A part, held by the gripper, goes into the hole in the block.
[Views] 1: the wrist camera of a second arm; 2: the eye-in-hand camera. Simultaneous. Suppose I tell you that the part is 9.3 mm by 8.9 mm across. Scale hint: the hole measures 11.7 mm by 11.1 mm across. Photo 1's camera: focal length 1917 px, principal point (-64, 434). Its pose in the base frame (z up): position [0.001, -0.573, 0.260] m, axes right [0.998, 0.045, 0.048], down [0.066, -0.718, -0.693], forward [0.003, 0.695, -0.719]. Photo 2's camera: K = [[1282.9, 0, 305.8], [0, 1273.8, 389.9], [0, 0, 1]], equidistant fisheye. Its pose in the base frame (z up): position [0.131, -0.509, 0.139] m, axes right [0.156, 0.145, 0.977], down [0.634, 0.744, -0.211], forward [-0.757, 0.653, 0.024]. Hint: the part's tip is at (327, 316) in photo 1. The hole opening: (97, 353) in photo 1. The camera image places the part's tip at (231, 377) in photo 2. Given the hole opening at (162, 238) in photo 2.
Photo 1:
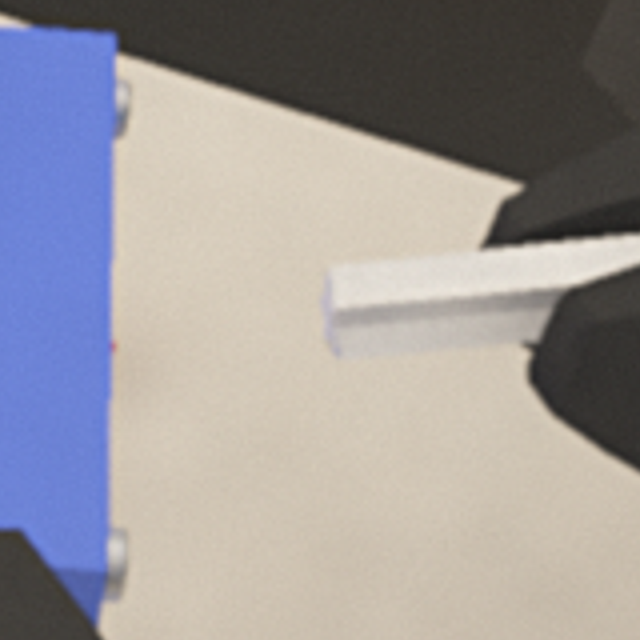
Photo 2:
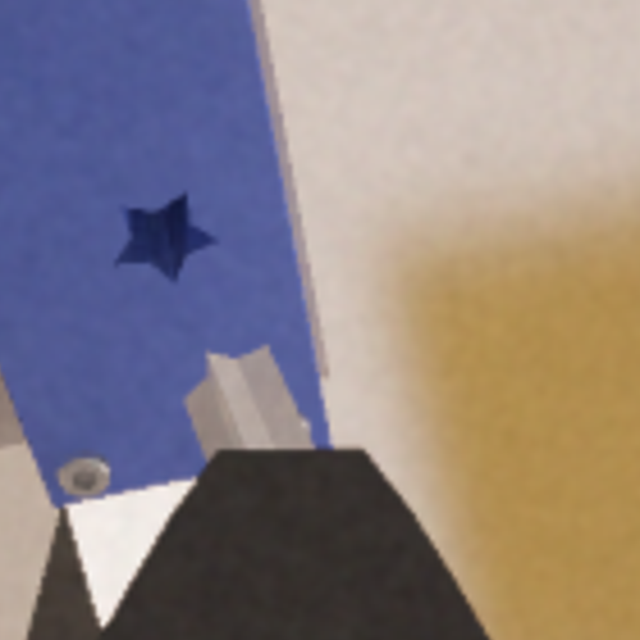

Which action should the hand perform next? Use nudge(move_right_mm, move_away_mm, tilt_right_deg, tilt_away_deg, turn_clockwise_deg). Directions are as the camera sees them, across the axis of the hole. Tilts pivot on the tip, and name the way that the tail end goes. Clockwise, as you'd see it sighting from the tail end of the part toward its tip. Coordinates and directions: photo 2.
nudge(-4.7, -2.9, -9, -6, -16)
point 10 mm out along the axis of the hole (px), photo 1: (199, 361)
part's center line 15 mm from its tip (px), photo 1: (481, 301)
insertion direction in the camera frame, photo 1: [-1.00, -0.09, 0.02]
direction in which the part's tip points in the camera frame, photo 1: [-0.99, 0.10, 0.05]
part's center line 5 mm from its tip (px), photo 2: (246, 413)
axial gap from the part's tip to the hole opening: 22.0 mm
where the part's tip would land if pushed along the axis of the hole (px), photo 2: (210, 254)
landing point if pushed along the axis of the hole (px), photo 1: (103, 297)
